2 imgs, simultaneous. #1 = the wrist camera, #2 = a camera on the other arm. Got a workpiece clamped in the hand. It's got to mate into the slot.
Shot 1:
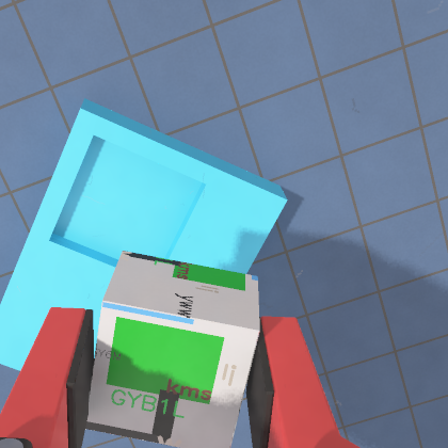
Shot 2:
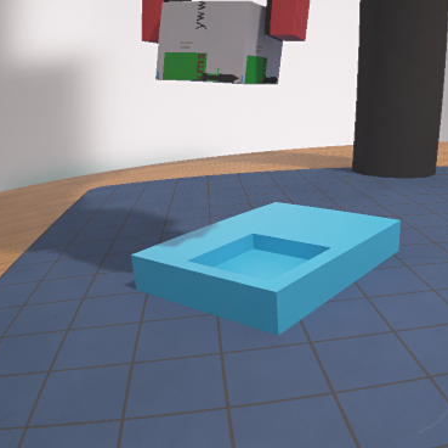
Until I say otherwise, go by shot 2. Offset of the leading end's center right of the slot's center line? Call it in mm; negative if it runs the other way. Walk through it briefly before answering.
Leading end at (219, 81), slot at (260, 253)
Gap along the axis ≈ 59.2 mm
Pushed straight in, it lands at (226, 248)
Its miss has a component of 33.0 px left
Scale that way ≈ 2.8 px/mm
Offset = 33.0 / 2.8 = 11.8 mm
Answer: -11.8
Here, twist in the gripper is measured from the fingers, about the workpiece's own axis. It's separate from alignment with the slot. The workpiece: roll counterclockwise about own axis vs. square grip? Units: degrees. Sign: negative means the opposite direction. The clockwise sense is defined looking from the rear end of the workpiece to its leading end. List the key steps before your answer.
Across its leading end, its midline runs from (180, 79) to (260, 84)
Square in the fingers, that would run from (177, 79) to (262, 84)
So it's rolled about 7° clockwise
Answer: -7
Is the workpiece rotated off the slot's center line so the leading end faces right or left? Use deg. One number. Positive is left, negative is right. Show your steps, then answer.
Leading end at (219, 81)
20 mm back along its center line: (225, 23)
If it were straight, that would be at (218, 23)
The difference has a component of 6.5 px right
At about 3.01 px/mm, that's 6.5 / 3.01 = 2.2 mm
Its rear end leans asin(2.2 / 20) = 6° that way, so its leading end points left
Answer: +6
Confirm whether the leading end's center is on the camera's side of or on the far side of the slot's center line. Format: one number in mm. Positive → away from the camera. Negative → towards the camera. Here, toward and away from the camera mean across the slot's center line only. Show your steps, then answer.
Shot 2: leading end at (219, 81), slot at (260, 253)
Shot 1: leading end at (178, 322), slot at (126, 212)
Let g be the gap along the axis, d the offset away from shot 2's camera, and s the offset to the right in shot 2
s ≈ -11.8 mm
In shot 2 it looks 58.8 mm out along the axis: 0.95 g + 0.32 d + 0.01 s = 58.8
In shot 1 it looks 24.2 mm out along the axis: 0.35 g + 0.86 d + 0.36 s = 24.2
Solving: g = 59.0 mm, d = 9.1 mm
Answer: +9.1
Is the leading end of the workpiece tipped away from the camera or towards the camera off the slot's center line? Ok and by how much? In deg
Away, 3°
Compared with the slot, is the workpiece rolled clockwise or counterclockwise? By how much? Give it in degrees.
Counterclockwise, 15°
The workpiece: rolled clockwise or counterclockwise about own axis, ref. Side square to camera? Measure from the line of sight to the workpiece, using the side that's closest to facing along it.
Clockwise
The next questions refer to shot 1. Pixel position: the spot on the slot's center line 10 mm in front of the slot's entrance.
(125, 224)
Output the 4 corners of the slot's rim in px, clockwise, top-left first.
(93, 134), (206, 184), (156, 283), (48, 240)
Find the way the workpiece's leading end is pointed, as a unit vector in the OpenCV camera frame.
[0.10, -0.40, 0.91]
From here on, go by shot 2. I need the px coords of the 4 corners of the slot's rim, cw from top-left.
(186, 261), (252, 233), (331, 247), (270, 281)
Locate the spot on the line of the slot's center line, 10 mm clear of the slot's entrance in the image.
(258, 226)
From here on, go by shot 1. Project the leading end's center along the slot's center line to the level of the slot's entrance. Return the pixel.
(171, 228)
